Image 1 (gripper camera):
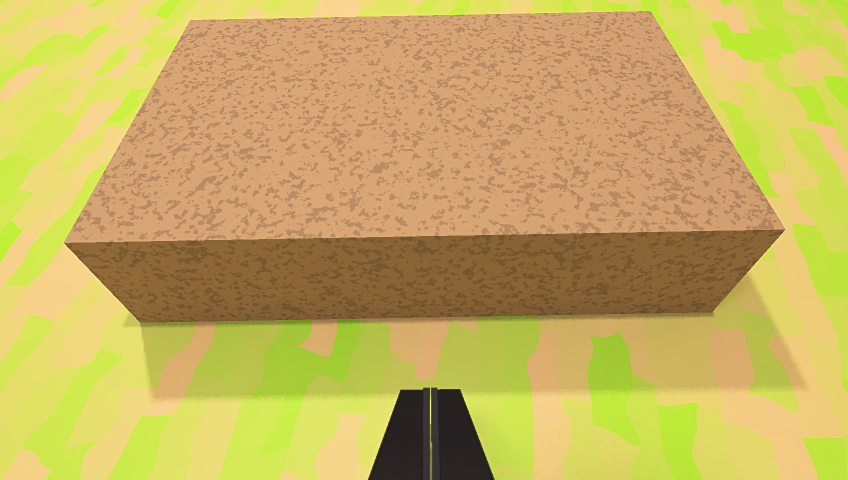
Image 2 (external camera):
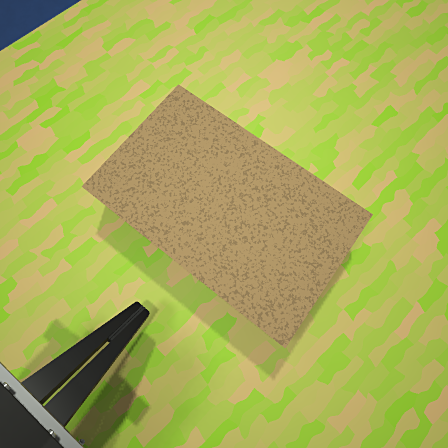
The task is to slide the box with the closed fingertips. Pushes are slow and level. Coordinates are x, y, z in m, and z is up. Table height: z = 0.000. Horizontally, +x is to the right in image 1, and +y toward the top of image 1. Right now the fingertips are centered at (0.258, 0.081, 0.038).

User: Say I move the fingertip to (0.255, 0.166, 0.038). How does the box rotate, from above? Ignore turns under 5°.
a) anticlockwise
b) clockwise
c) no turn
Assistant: c

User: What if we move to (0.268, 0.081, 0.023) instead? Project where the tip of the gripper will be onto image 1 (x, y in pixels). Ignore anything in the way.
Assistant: (470, 420)

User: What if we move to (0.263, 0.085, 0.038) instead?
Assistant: (451, 384)
